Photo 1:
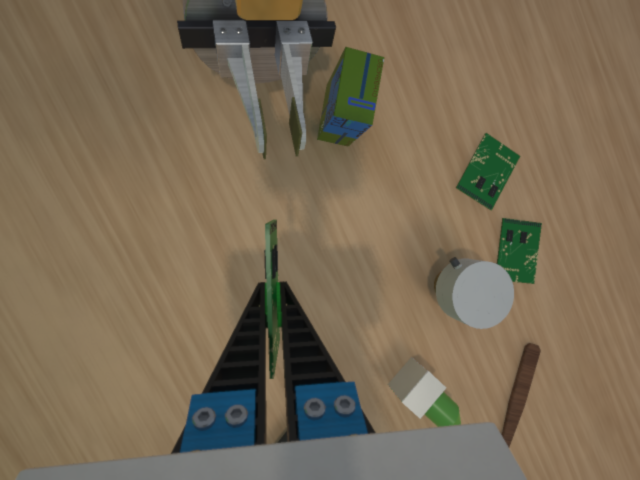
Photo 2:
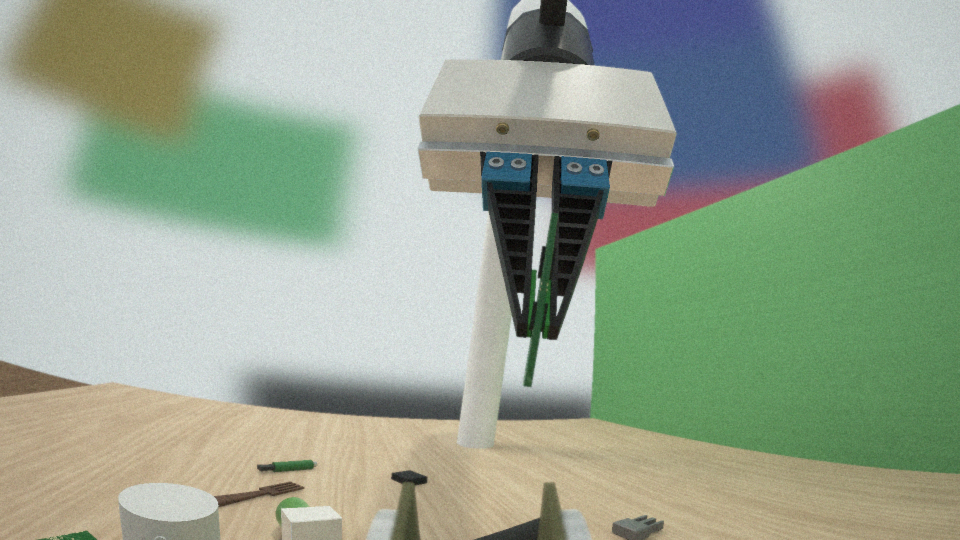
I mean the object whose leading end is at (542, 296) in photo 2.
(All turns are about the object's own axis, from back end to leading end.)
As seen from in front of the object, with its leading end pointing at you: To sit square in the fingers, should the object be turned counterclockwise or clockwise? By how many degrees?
Counterclockwise, 5 degrees
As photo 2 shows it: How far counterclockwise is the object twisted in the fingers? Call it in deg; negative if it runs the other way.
-5
